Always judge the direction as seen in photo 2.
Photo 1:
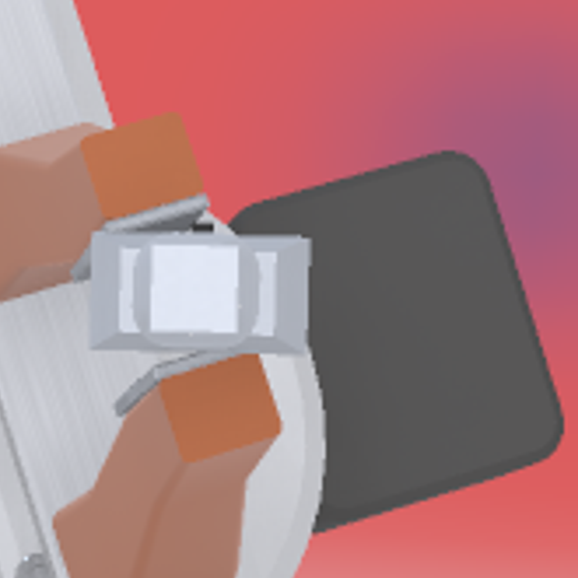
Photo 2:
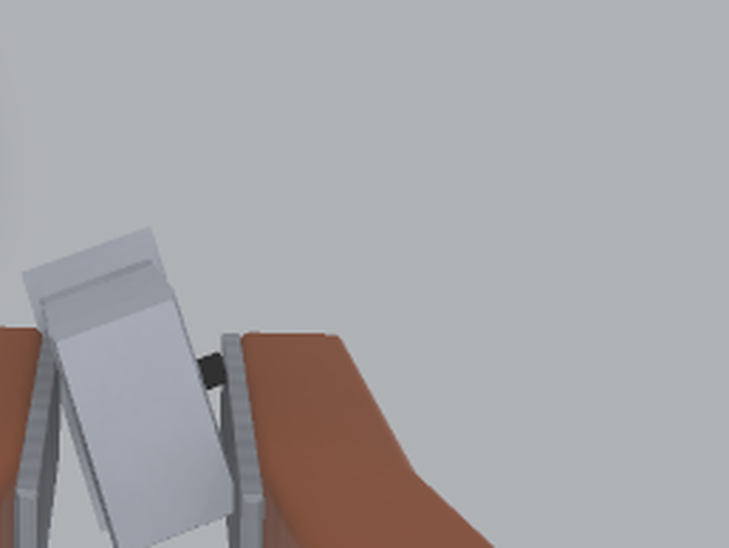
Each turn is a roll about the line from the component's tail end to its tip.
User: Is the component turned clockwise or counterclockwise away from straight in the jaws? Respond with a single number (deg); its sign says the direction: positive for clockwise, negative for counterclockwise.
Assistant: -20
